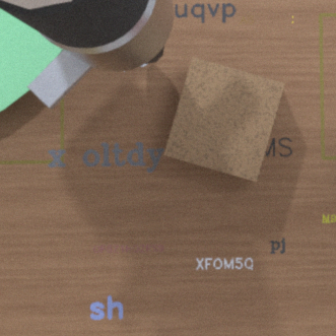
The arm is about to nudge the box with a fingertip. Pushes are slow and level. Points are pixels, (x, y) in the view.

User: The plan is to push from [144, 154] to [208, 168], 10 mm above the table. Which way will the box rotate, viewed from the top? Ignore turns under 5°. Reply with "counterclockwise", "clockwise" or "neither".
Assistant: counterclockwise
